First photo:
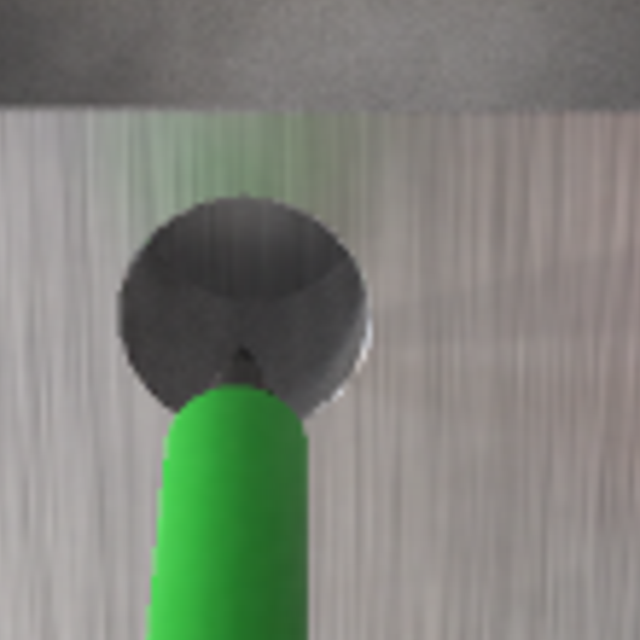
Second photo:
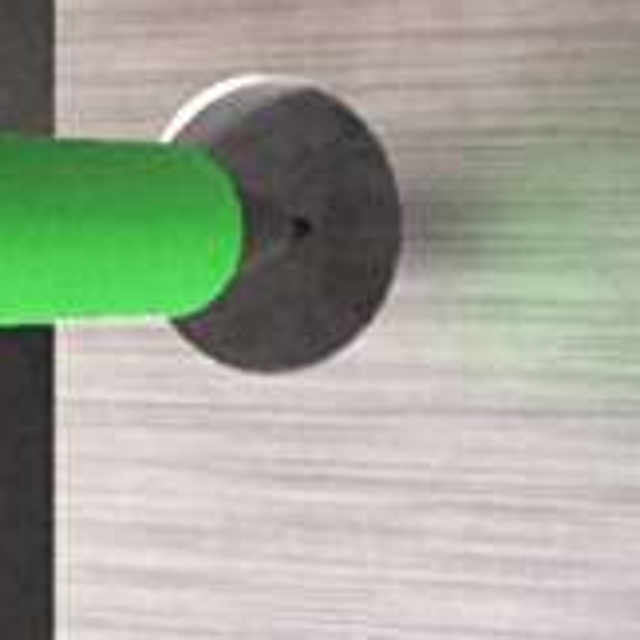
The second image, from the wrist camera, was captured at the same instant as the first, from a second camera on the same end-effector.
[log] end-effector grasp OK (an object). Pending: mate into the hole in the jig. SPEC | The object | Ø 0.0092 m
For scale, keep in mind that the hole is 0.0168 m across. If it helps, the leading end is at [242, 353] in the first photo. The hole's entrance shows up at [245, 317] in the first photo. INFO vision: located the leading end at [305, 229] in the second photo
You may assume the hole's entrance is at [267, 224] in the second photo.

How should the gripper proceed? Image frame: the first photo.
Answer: It's lined up and straight, so slide it straight in.
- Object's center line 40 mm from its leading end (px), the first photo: [228, 631]
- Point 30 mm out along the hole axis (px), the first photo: [235, 512]
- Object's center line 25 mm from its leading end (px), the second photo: [76, 229]
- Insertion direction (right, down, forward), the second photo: [0.54, 0.00, 0.84]
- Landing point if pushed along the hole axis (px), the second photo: [307, 229]
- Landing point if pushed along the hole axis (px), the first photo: [242, 352]
